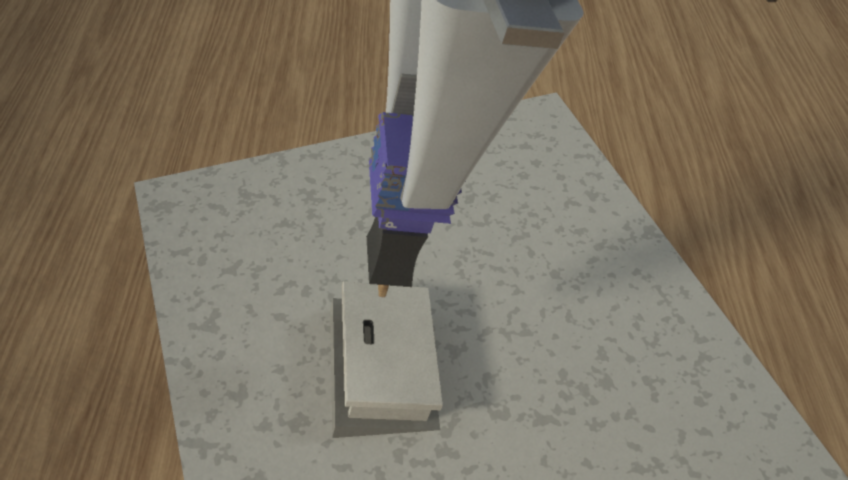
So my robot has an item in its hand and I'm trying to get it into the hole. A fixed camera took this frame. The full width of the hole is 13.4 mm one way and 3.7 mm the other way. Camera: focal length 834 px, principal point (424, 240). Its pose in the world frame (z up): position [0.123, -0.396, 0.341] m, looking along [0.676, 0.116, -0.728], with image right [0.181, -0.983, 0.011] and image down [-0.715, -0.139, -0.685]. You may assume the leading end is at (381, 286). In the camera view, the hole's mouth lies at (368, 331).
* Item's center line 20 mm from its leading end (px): (390, 256)
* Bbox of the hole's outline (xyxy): [364, 320, 373, 343]
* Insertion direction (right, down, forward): [-0.22, 0.68, 0.70]
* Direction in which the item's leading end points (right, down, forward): [-0.22, 0.68, 0.70]
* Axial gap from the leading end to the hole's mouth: 33.4 mm
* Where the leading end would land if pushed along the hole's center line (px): (368, 331)
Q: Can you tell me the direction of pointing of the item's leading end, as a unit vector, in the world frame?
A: [-0.05, 0.20, -0.98]
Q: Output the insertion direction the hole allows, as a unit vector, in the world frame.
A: [-0.06, 0.20, -0.98]
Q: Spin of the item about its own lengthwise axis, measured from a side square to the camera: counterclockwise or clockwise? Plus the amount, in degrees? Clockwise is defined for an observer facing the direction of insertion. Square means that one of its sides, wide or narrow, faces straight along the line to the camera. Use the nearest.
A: 15° counterclockwise
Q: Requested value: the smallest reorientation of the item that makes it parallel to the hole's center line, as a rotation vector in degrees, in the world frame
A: [0, 0, 0]
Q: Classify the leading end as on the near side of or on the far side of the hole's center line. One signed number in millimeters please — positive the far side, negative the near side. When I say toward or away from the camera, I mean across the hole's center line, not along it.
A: 0.0
